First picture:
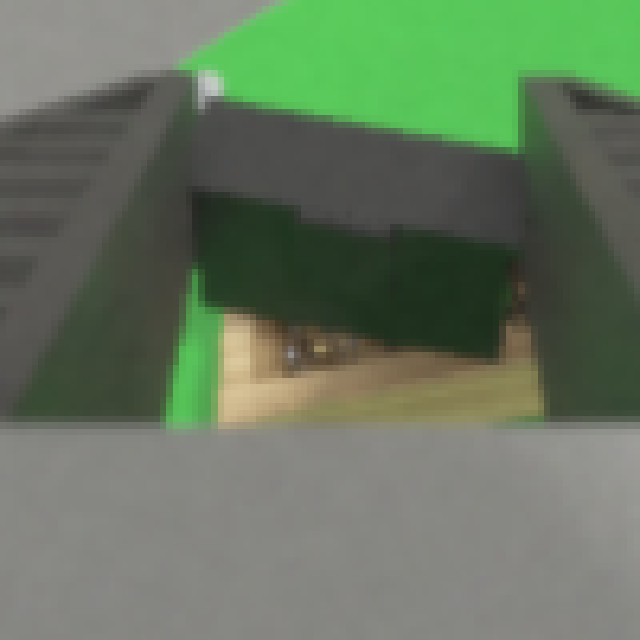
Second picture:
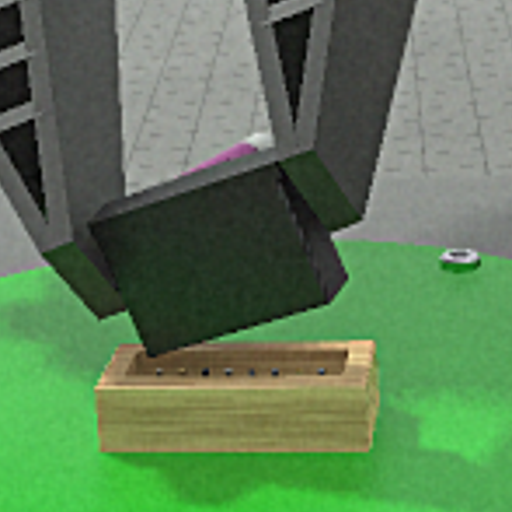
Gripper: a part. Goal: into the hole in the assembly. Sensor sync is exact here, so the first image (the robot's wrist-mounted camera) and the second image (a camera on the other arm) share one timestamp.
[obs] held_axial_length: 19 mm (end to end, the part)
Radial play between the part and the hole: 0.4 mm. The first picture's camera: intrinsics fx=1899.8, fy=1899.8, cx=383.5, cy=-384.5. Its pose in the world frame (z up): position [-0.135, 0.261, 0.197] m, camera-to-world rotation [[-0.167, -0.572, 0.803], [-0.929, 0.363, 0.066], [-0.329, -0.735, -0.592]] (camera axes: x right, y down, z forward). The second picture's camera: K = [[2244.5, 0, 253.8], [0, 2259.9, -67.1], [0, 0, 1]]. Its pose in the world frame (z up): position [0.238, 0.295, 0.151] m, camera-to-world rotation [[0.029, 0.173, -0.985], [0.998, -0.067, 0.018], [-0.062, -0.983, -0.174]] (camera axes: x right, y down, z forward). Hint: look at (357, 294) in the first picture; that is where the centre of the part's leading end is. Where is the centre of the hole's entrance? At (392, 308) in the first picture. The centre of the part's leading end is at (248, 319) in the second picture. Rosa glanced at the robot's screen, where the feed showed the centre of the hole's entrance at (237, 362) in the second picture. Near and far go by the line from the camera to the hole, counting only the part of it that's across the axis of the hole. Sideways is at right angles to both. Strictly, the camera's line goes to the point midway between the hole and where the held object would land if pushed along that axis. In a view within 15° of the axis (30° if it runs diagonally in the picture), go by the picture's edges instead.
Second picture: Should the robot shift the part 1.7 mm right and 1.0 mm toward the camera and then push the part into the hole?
Not yet. That move goes the wrong way. Tilt the part's back end 19.5° right and 4.3° toward the camera, pivoting on its leading end. Turn it 12.1° counterclockwise, as seen from its back end. Move the part 1.7 mm left and 1.0 mm toward the camera. Then slide it straight in.
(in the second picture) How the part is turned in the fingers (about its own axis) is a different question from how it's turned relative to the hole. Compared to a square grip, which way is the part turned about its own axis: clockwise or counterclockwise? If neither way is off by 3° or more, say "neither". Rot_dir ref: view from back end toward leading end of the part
Clockwise
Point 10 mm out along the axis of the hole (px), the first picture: (355, 249)
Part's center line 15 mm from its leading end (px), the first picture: (358, 197)
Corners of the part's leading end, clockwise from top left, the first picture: (222, 225), (514, 280), (500, 367), (197, 309)
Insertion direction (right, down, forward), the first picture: [0.33, 0.74, 0.59]
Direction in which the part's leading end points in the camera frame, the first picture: [-0.01, 0.77, 0.64]
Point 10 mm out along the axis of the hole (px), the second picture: (232, 286)
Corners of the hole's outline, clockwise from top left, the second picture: (137, 350), (350, 348), (343, 375), (123, 377)
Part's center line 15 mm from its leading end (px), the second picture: (201, 211)
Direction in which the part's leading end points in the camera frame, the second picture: [0.39, 0.91, 0.10]
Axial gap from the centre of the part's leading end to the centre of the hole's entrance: 5.3 mm
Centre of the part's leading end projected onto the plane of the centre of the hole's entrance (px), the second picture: (251, 359)
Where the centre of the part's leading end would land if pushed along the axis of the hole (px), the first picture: (377, 325)
